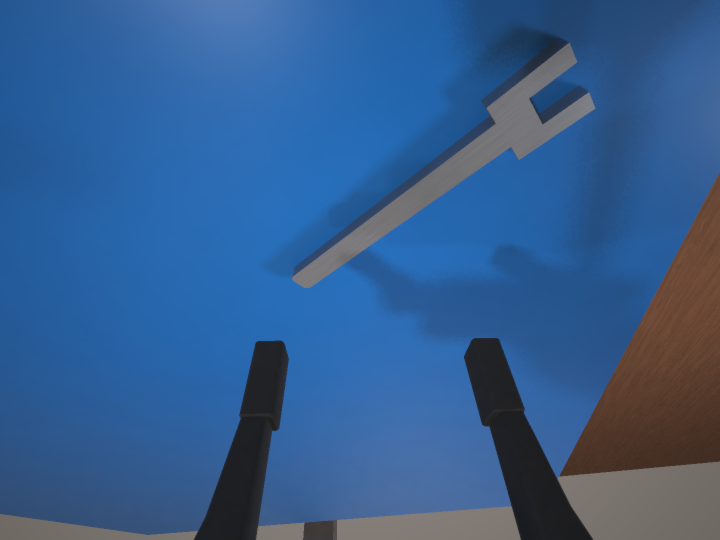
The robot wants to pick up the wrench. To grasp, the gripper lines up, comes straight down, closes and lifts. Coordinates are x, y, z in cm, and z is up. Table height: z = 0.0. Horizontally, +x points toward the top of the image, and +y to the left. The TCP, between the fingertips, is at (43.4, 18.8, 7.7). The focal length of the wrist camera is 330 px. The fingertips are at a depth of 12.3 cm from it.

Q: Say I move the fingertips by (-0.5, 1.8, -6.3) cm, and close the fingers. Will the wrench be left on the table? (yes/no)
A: yes

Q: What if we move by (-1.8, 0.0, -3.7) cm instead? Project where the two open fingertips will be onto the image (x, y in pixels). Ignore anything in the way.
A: (302, 302) and (439, 301)

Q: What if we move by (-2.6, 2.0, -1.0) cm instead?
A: (253, 361) and (403, 359)
